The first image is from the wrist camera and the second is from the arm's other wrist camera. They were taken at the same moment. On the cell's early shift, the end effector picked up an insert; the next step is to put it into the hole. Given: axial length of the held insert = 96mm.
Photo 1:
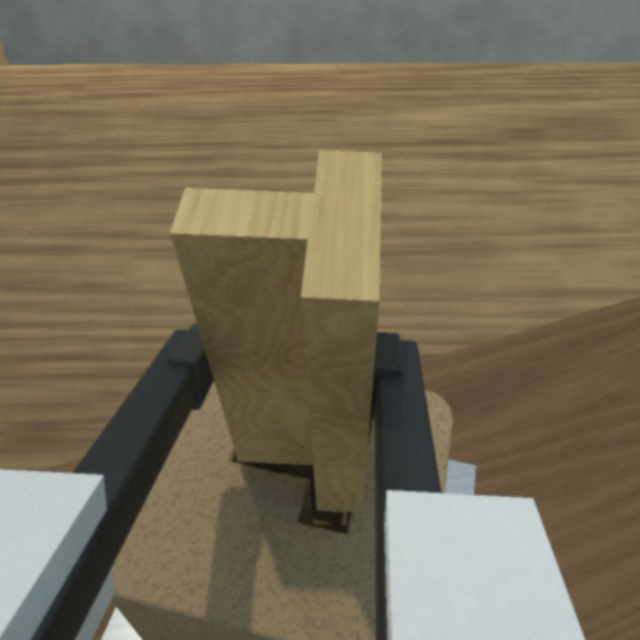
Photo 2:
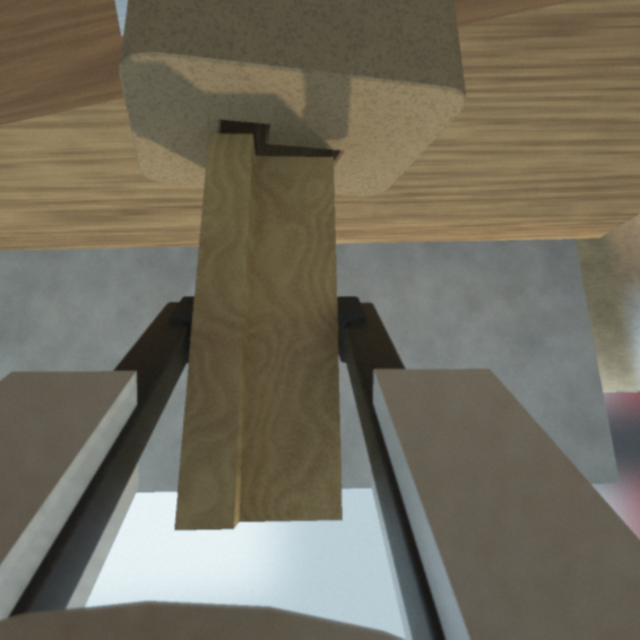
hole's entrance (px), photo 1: (298, 453)
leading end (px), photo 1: (302, 445)
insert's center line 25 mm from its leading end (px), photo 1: (298, 404)
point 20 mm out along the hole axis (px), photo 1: (295, 417)
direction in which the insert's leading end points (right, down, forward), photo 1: [-0.01, 0.68, 0.73]
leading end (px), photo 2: (274, 165)
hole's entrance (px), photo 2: (278, 155)
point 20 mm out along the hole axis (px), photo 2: (278, 215)
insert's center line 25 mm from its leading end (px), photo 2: (272, 240)
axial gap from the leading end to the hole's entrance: 3.1 mm
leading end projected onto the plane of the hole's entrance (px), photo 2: (275, 156)
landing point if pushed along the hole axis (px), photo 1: (303, 450)
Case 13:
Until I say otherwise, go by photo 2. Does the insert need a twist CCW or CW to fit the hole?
It needs a 10° twist CW.
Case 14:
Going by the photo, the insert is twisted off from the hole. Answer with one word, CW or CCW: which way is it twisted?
CCW
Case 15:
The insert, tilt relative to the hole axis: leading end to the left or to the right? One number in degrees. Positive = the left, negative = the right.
-1
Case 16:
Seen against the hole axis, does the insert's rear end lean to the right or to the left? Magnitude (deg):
1° left
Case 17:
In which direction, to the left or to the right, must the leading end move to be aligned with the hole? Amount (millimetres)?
1.1 mm right
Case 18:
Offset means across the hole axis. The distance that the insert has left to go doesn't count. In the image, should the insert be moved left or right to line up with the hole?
Right
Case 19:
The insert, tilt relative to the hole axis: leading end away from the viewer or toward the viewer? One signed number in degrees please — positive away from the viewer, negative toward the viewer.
5
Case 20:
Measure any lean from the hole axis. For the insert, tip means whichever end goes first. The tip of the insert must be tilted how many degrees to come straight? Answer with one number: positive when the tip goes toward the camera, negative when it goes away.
+5°
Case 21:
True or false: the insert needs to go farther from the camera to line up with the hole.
False
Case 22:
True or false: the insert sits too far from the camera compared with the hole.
True
